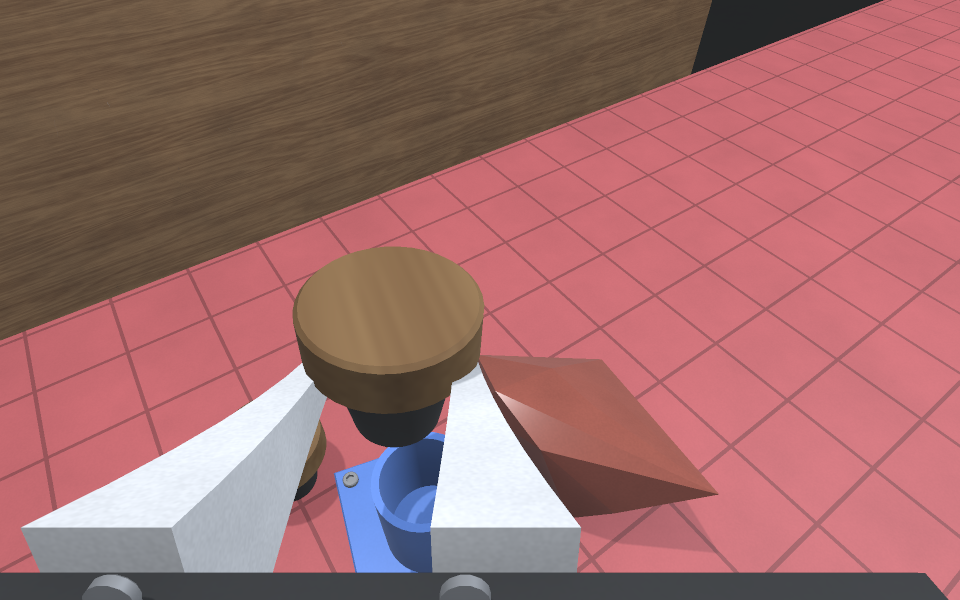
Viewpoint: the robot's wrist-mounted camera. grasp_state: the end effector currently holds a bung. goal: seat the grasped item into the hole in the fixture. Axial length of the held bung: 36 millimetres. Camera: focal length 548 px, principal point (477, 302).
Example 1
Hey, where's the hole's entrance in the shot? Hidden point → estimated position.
(423, 478)
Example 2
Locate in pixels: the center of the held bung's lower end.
(397, 410)
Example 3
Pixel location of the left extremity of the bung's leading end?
(353, 417)
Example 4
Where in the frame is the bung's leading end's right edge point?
(439, 403)
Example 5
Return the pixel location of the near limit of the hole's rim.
(432, 522)
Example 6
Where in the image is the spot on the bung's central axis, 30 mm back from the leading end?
(391, 319)
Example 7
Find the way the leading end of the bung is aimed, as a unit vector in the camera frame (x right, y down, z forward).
[-0.06, 0.75, 0.66]
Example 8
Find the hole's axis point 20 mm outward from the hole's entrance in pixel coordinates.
(418, 446)
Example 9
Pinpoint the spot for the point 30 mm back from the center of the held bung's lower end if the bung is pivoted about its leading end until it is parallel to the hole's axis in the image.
(381, 330)
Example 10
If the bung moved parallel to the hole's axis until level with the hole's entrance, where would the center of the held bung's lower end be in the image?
(413, 488)
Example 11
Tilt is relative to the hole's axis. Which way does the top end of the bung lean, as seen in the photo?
Right
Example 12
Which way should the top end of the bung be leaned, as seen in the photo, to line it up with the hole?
Left
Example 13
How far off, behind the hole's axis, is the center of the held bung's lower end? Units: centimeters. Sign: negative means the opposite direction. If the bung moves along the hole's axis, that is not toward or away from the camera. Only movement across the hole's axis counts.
-0.2
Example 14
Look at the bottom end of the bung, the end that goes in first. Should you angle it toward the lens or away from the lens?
away
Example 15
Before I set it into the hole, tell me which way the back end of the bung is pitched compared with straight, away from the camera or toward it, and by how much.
Away from the camera by 5°
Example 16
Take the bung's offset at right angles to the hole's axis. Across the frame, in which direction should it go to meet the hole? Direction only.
right
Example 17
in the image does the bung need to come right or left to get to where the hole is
right
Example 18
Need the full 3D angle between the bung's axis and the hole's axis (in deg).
7°
